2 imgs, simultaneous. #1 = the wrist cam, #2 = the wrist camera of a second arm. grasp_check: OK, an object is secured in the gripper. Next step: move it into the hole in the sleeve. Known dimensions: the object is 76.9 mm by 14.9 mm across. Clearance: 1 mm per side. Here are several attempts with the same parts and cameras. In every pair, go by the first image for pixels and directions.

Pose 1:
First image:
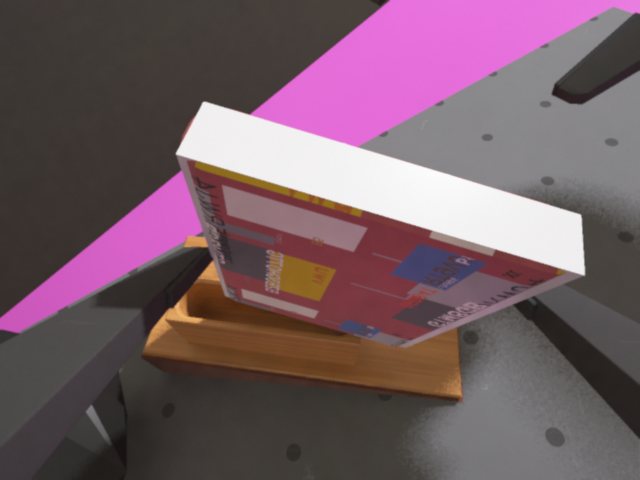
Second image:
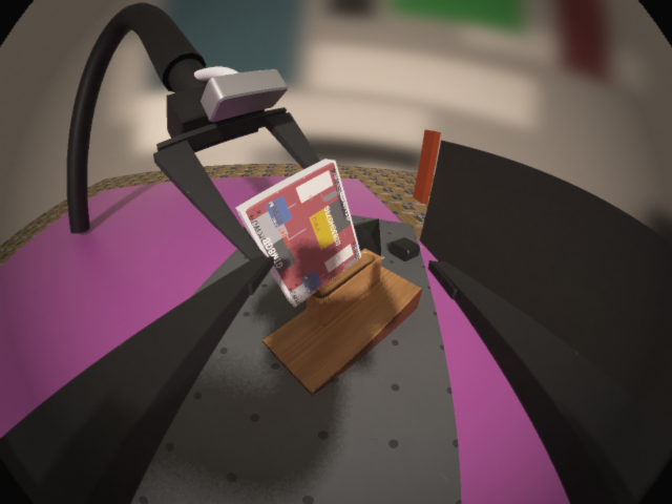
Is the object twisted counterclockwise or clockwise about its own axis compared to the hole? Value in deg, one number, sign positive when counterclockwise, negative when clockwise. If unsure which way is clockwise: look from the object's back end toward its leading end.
-6
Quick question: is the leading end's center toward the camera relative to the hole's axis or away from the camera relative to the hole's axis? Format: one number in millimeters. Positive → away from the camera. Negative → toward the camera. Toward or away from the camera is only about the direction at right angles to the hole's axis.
-8.8
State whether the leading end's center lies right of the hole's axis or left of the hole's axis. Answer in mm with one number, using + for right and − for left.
+21.8
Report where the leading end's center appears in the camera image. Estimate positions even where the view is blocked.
(318,306)

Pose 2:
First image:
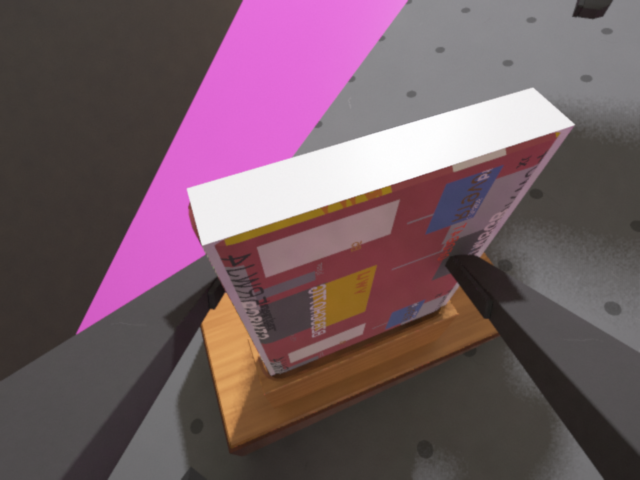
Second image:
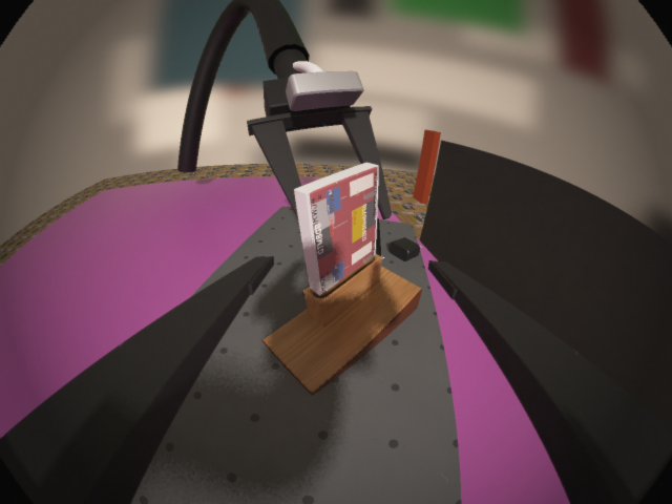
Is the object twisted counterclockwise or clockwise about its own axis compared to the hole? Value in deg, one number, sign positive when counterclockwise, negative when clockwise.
0
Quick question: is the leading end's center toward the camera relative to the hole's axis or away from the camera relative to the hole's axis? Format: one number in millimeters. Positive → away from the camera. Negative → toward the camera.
-0.3
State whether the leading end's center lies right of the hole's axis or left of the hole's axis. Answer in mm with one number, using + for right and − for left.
-0.2
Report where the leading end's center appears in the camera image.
(354,324)

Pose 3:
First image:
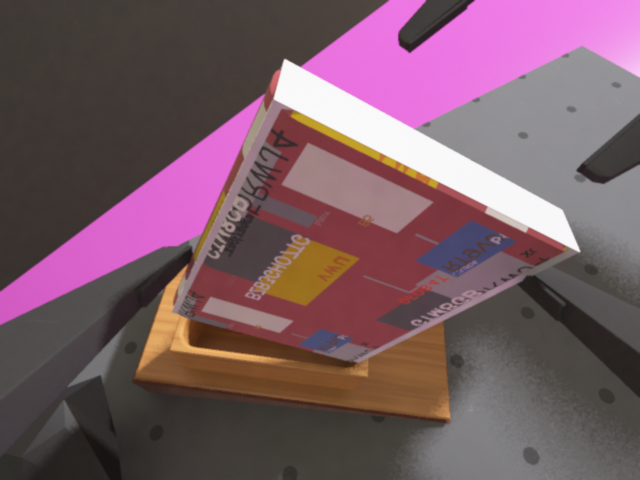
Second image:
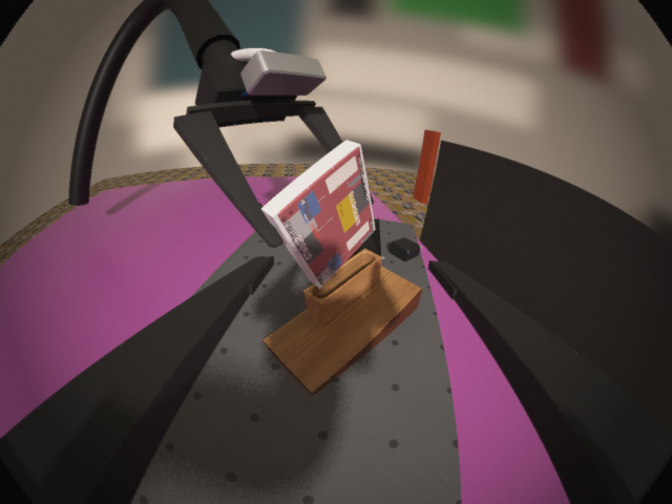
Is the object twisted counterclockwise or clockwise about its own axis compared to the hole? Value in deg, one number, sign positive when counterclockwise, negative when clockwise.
0
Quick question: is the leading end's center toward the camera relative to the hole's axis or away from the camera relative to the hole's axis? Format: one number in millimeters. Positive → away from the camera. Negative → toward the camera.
-0.8
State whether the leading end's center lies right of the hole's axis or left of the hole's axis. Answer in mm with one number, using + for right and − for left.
-0.1
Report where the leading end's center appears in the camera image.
(274,323)

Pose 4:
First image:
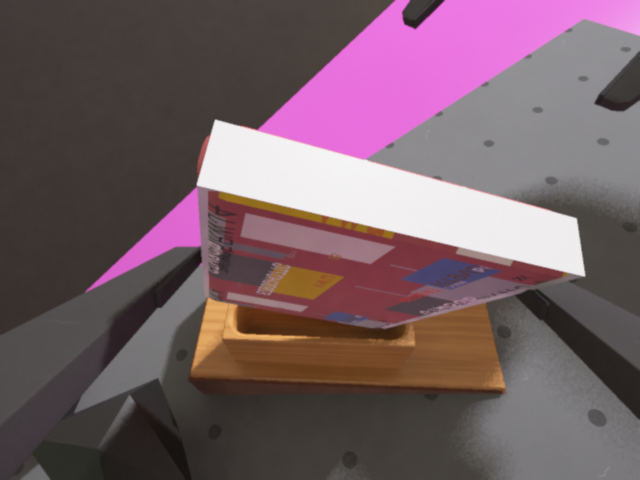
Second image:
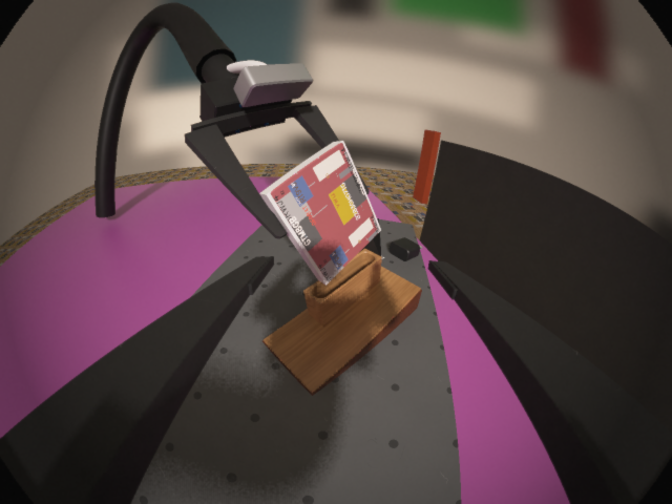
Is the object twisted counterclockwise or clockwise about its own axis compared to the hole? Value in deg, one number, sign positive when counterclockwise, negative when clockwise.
-3
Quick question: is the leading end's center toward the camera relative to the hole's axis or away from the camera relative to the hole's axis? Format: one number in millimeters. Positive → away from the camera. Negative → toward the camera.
+1.4
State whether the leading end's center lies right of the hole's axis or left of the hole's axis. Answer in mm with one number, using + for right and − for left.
-7.7
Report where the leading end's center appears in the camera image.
(300,297)

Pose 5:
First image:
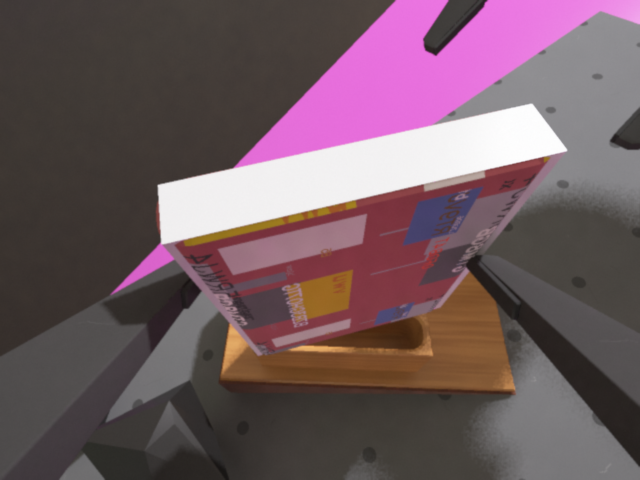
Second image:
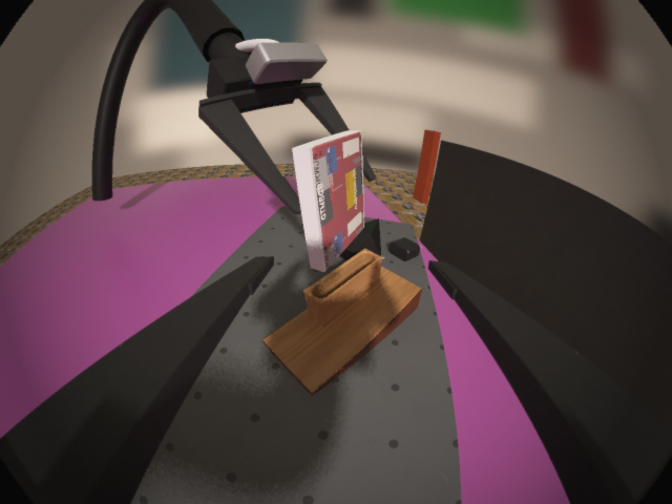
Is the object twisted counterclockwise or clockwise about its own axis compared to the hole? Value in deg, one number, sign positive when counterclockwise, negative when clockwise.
+17
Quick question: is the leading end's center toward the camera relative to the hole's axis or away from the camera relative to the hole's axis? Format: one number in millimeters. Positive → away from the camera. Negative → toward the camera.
-4.3
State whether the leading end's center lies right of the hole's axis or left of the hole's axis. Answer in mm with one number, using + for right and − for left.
+0.8
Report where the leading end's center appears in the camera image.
(345,316)

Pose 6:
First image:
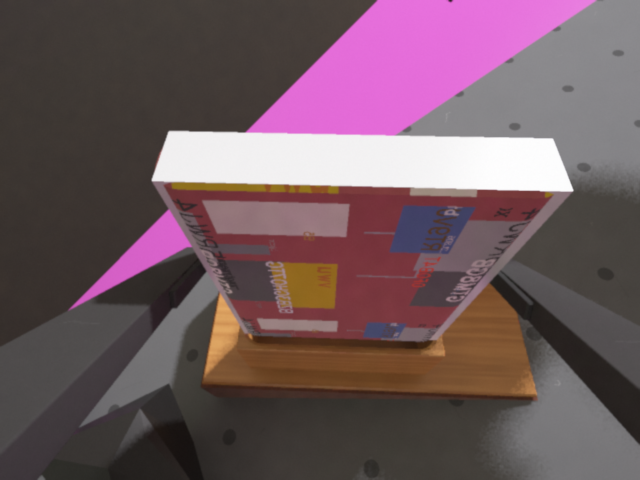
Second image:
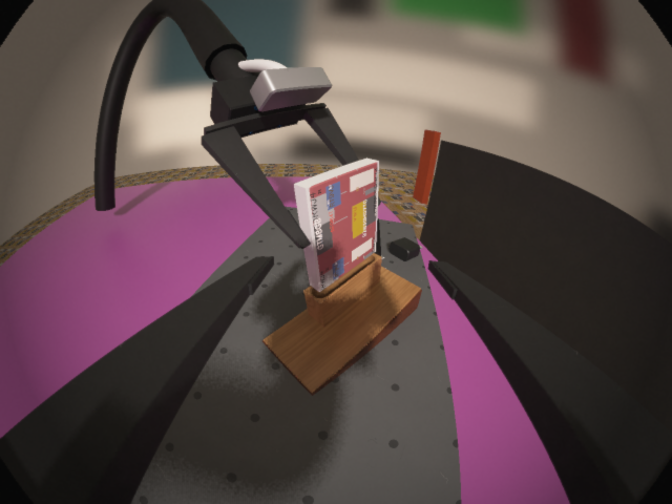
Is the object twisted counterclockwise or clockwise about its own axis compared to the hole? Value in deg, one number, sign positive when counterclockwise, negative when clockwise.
0
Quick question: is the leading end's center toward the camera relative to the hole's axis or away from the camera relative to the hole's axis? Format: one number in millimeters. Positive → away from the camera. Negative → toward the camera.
-0.4
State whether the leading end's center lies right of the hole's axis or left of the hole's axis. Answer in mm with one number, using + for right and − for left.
-0.8
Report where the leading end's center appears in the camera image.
(338,321)
